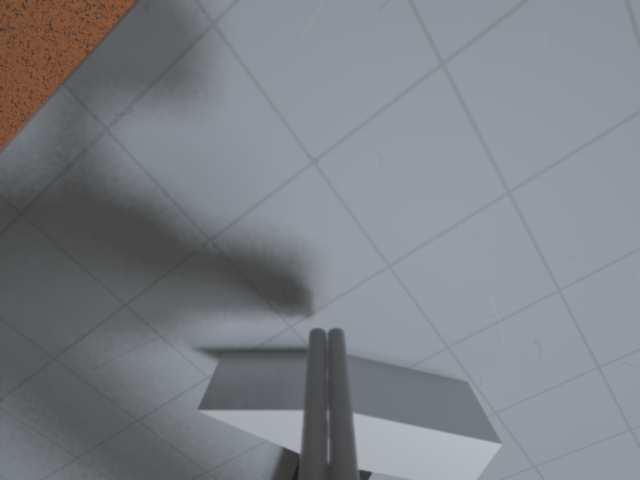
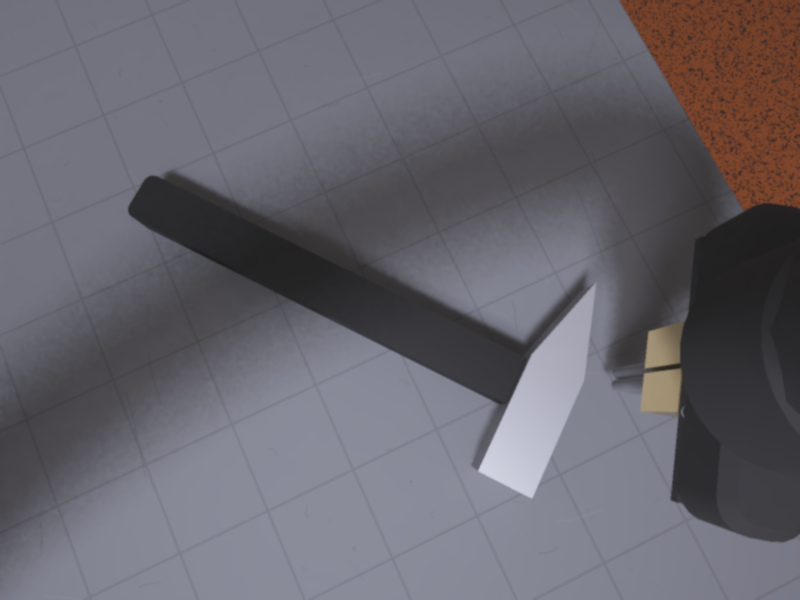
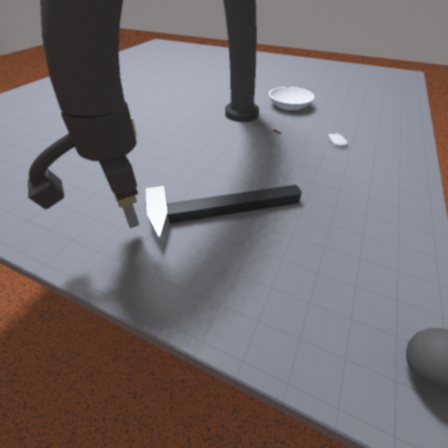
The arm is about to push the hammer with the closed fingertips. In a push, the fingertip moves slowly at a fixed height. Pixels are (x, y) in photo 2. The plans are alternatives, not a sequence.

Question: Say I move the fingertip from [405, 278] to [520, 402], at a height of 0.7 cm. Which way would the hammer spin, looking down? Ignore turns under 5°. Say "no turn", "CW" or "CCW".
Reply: CCW

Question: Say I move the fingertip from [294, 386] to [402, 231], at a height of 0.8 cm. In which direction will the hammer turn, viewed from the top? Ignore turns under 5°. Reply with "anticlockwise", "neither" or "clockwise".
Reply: clockwise

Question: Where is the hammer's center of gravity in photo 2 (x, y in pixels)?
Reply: [510, 387]

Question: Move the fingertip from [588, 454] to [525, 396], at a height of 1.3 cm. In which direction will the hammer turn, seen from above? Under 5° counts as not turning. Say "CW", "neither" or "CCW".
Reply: neither

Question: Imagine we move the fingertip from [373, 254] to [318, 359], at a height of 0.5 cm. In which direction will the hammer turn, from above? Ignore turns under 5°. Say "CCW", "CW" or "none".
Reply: CCW

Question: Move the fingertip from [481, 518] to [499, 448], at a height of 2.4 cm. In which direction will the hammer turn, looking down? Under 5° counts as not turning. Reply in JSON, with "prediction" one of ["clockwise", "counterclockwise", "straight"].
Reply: {"prediction": "straight"}
